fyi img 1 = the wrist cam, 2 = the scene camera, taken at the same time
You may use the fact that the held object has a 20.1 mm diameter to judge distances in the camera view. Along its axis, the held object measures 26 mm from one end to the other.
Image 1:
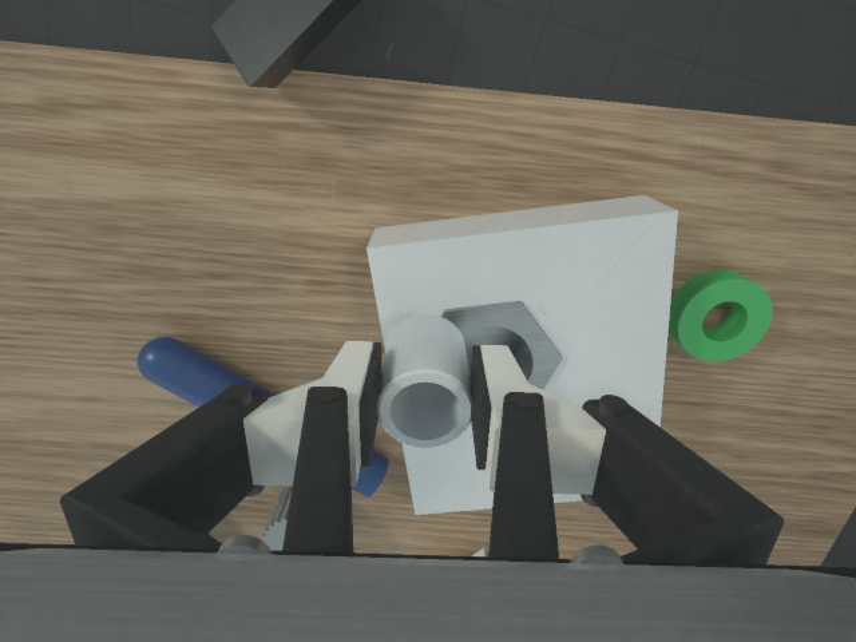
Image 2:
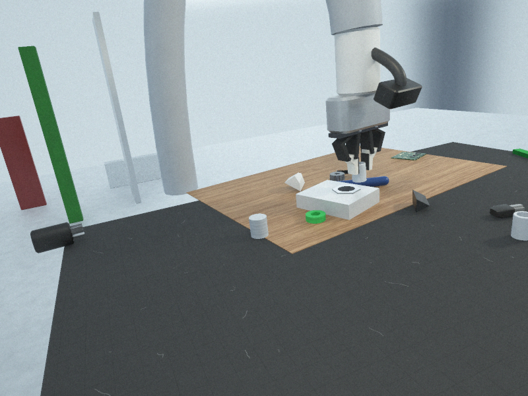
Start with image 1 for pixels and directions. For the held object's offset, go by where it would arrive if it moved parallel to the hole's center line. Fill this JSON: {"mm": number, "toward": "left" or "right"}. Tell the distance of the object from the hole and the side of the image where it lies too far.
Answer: {"mm": 16.3, "toward": "left"}
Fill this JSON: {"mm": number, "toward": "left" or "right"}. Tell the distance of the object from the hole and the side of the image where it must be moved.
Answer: {"mm": 16.3, "toward": "right"}
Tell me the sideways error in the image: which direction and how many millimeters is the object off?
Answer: Left, 16.3 mm
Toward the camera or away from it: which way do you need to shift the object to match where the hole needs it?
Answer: Away
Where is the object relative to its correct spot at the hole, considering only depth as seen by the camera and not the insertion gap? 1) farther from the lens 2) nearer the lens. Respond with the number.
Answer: 2
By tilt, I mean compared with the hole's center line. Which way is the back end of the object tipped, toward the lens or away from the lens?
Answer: Away from the lens
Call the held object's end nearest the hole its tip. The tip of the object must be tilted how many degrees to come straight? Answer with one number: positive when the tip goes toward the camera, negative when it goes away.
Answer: -2°
